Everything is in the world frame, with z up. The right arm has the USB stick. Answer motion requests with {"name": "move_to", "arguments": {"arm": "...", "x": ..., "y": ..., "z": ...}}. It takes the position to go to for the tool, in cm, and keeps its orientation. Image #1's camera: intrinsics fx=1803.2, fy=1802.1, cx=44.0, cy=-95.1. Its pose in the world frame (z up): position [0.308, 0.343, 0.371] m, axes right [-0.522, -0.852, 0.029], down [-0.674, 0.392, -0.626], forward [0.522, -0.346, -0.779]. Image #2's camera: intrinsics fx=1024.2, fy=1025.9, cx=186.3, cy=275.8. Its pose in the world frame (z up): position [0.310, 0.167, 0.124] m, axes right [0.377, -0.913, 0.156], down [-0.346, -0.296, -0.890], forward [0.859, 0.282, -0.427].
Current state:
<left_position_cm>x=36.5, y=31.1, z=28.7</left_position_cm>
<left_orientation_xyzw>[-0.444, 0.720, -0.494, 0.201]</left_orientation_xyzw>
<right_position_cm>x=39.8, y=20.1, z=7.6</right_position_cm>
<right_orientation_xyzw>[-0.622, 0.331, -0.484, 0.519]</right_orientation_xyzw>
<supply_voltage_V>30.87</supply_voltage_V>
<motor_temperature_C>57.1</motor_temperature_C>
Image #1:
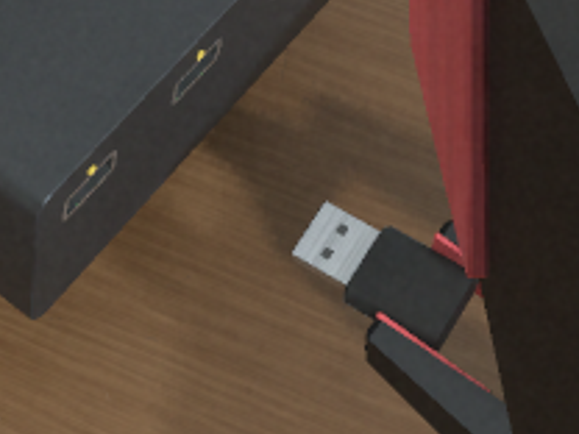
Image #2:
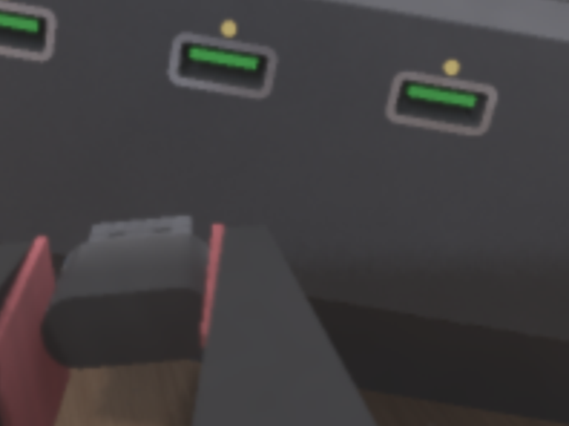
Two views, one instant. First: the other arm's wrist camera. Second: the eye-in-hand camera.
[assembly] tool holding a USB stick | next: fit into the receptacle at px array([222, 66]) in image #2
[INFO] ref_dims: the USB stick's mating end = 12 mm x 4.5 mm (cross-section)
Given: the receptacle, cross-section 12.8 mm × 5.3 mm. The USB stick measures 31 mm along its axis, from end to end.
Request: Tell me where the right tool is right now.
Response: x=39.8, y=20.1, z=7.6
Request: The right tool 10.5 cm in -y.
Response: {"name": "move_to", "arguments": {"arm": "right", "x": 39.8, "y": 9.6, "z": 7.6}}
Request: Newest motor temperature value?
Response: 57.1 C
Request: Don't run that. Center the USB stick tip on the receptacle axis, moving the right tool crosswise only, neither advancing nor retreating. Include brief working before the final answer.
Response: Now at x=39.8, y=20.1, z=7.6
Move by x=0.2, y=-0.6, z=1.4
x: 39.8 + 0.2 = 40.0
y: 20.1 - 0.6 = 19.5
z: 7.6 + 1.4 = 9.0
So: {"name": "move_to", "arguments": {"arm": "right", "x": 40.0, "y": 19.5, "z": 9.0}}
